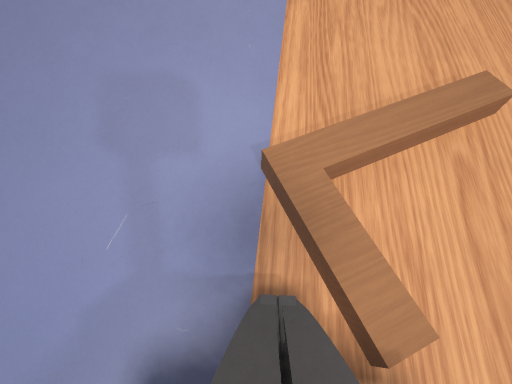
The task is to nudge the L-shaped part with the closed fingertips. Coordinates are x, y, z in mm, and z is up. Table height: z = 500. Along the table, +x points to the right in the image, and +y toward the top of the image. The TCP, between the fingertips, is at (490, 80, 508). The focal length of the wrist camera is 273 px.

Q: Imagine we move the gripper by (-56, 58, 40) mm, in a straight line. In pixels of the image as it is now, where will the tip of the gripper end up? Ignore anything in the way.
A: (143, 146)

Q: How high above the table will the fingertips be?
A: 48 mm

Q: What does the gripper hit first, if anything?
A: Nothing

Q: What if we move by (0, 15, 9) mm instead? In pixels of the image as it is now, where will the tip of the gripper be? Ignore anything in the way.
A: (276, 269)
